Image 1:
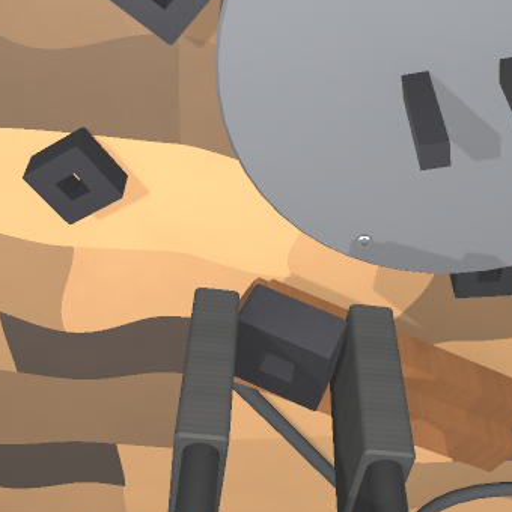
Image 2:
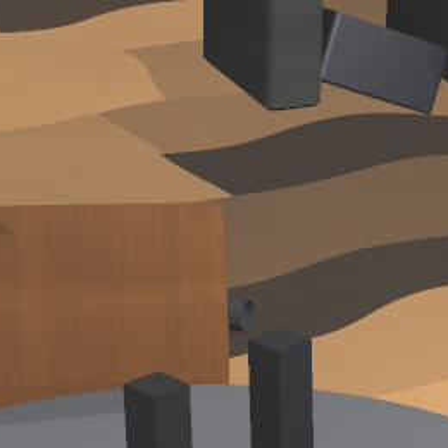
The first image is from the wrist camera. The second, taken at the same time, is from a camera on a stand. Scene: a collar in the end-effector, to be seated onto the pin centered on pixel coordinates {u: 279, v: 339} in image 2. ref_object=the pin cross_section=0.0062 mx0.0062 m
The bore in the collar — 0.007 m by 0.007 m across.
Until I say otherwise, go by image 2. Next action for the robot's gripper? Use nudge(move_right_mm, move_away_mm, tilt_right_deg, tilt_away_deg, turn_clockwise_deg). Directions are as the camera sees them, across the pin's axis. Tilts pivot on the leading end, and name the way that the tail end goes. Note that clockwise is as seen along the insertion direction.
nudge(-9.9, -37.2, -17, -18, -18)
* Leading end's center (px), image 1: (296, 329)
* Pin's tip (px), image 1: (434, 156)
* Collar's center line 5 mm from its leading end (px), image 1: (286, 348)
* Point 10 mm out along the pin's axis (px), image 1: (442, 185)
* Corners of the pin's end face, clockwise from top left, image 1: (418, 145), (449, 141), (450, 166), (420, 170)
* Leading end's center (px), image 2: (344, 88)
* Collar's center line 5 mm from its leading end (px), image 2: (354, 55)
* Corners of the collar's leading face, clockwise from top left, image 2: (257, 61), (317, 79), (433, 116), (370, 97)
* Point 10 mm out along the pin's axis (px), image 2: (278, 271)
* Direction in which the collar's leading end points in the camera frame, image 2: [-0.29, 0.94, 0.16]
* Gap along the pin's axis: 24.1 mm
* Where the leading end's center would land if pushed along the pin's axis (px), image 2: (346, 243)
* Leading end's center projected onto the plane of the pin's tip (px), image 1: (294, 251)
